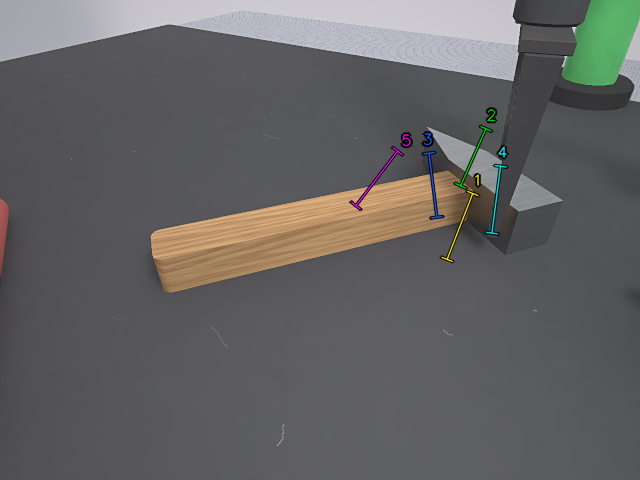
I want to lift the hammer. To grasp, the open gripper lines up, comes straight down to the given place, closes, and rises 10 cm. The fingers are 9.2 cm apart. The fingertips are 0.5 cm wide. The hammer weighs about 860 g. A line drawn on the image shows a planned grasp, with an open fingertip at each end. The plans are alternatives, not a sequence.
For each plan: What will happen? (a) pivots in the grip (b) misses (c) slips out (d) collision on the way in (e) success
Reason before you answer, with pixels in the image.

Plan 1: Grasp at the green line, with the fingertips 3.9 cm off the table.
Open fingertips: (460, 185) and (485, 128)
Way in: clear.
Between the pads: nothing. They close 0.7 cm short of it.
Answer: b

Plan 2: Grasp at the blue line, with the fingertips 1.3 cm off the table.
Open fingertips: (436, 217) and (428, 153)
Way in: a finger hits the hammer at (429, 131).
Answer: d
